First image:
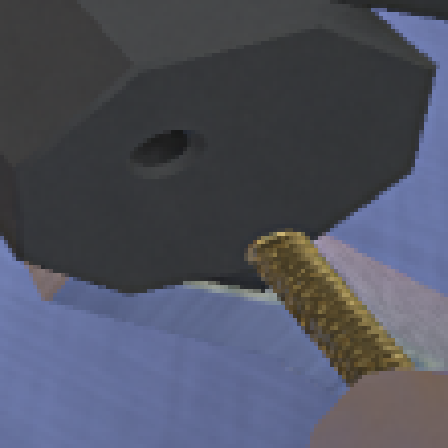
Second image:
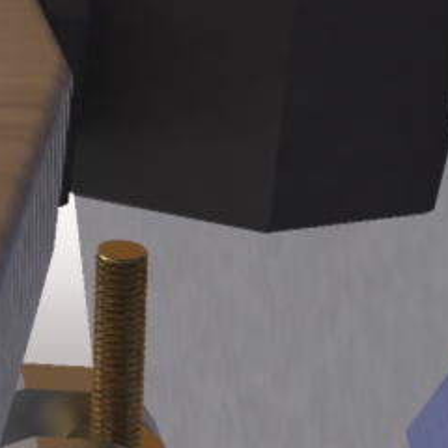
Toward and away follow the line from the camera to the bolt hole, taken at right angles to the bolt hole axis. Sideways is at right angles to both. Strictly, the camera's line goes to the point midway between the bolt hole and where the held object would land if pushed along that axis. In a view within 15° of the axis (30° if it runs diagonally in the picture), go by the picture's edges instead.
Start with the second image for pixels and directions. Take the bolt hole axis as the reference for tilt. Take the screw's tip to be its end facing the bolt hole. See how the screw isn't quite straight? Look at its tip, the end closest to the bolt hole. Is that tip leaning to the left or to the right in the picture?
Left
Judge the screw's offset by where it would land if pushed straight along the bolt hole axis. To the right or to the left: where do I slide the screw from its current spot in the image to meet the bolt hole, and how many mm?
To the right, 2 mm
